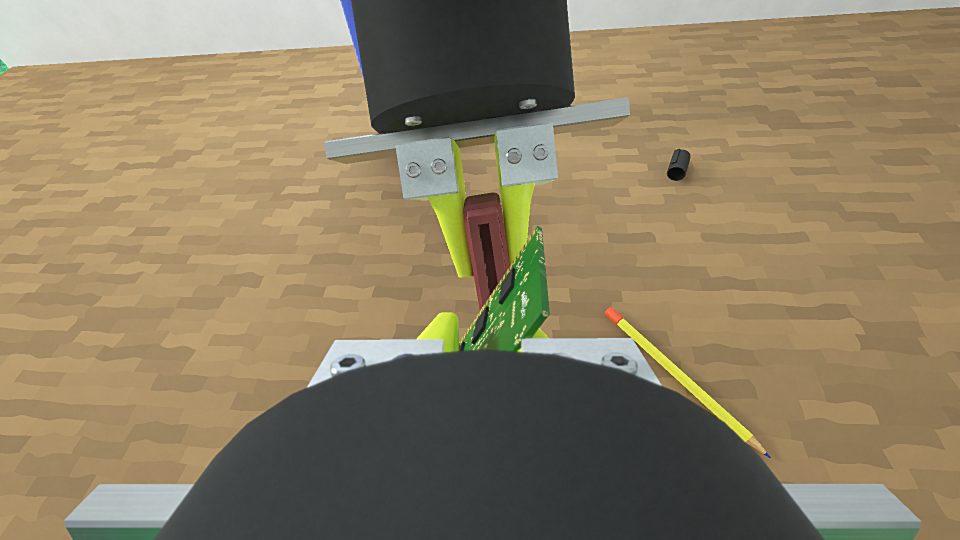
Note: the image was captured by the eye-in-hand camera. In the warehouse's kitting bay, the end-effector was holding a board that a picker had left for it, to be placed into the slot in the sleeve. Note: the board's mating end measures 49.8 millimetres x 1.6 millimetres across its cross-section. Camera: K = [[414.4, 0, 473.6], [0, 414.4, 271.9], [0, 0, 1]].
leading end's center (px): (494, 293)
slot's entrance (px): (495, 298)
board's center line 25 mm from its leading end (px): (486, 337)
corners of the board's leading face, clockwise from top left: (536, 226), (540, 229), (459, 350), (454, 348)
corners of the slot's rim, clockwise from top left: (478, 224), (488, 223), (509, 363), (500, 364)
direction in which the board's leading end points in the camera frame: [0.12, -0.39, 0.91]
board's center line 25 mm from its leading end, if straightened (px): (497, 336)
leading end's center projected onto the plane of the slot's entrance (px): (493, 282)
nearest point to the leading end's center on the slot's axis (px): (495, 311)
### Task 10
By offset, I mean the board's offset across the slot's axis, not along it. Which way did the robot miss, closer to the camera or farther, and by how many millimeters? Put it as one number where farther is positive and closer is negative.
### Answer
-6.0 mm
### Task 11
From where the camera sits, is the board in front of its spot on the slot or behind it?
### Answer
in front
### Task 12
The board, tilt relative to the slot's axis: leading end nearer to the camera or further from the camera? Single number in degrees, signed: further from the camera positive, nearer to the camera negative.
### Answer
0
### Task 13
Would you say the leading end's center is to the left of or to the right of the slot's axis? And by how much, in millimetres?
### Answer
0.0 mm
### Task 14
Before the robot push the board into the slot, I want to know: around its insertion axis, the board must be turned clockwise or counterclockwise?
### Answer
Counterclockwise
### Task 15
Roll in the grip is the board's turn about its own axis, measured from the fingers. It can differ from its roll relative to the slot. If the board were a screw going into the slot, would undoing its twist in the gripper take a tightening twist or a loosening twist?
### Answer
It would take a loosening twist of 30 degrees.
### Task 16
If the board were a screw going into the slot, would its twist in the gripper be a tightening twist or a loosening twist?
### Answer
It would be a tightening twist of 30 degrees.
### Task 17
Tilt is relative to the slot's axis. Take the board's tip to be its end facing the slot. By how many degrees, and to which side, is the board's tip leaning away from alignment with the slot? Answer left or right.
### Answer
6 degrees, right
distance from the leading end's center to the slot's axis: 6.0 mm
